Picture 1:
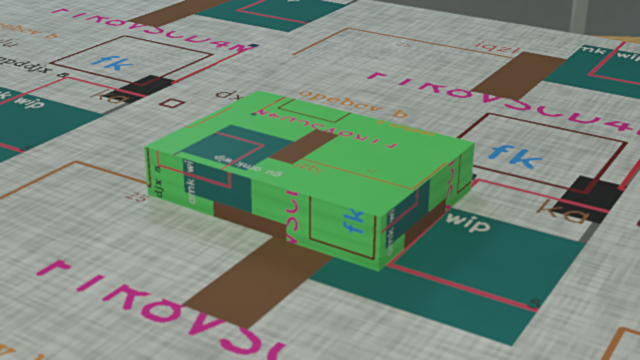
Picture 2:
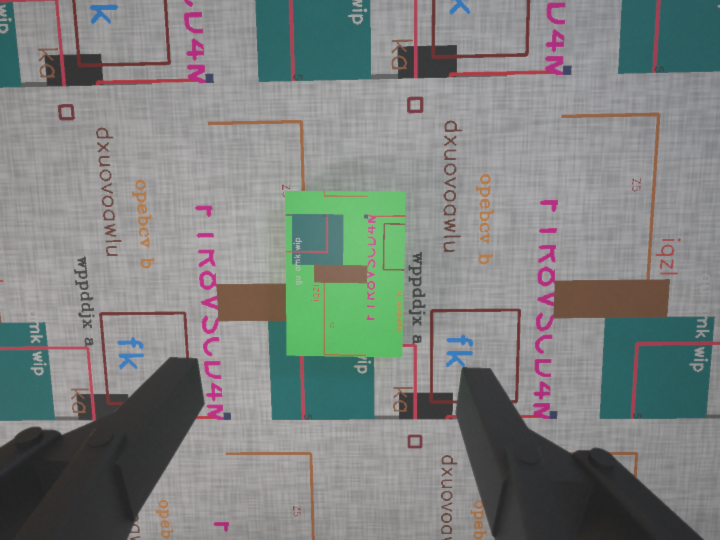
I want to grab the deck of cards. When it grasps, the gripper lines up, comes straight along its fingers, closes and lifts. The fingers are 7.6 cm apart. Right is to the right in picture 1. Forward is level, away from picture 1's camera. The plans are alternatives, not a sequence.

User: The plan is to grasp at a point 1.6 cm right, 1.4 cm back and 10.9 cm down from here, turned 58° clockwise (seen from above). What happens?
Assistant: A finger hits the deck of cards on the way in.

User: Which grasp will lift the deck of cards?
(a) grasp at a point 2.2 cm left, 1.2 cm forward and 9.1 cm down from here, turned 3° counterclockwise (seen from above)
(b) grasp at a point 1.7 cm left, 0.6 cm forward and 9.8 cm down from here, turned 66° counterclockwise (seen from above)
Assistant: (a)

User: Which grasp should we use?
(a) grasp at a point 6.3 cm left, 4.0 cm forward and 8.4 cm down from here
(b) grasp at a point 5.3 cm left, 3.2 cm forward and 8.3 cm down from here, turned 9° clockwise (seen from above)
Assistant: (b)
